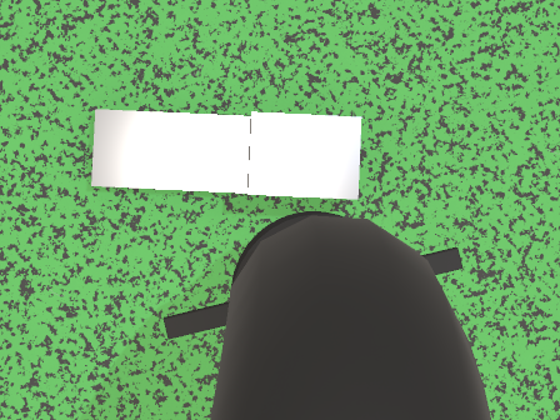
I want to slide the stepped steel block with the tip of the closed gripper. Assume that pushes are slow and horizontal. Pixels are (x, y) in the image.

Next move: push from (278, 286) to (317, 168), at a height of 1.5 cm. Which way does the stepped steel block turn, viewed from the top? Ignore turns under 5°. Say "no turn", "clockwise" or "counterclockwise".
counterclockwise
